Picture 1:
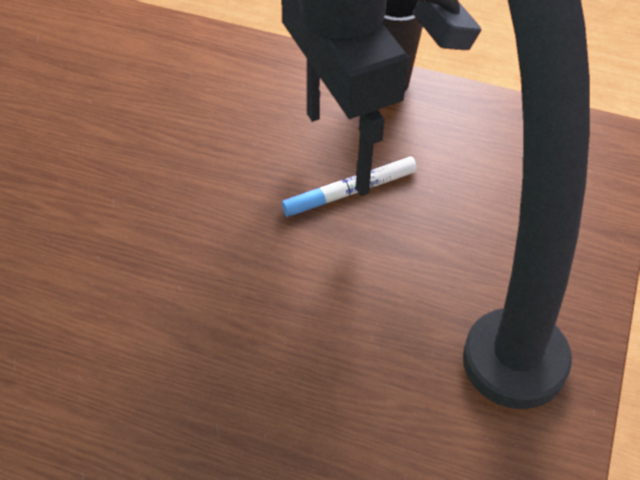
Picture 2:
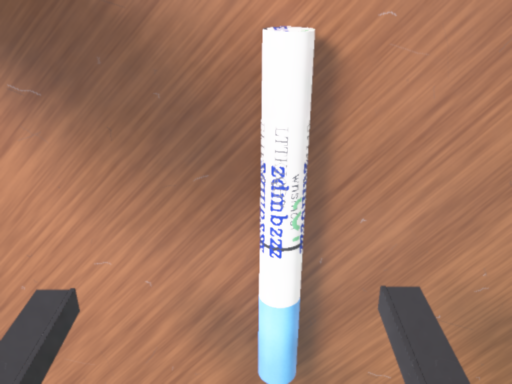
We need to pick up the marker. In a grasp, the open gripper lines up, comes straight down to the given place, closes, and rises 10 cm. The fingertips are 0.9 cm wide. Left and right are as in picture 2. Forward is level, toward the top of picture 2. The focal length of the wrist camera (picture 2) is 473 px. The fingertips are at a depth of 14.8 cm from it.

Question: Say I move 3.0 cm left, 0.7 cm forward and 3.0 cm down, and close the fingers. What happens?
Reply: A finger hits the marker on the way in.

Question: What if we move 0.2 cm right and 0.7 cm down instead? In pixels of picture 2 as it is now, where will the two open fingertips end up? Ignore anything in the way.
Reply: (92, 285) and (379, 282)

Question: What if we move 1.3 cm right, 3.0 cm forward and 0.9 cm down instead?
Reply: (116, 201) and (425, 198)
